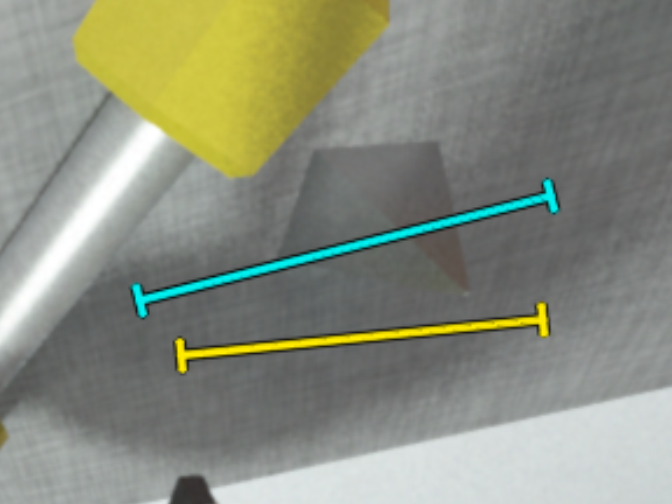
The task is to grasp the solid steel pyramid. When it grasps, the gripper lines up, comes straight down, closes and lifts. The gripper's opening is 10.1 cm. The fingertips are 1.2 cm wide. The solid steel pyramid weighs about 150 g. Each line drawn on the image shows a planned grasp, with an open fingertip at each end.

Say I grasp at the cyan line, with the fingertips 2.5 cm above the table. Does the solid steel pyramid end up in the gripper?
Yes
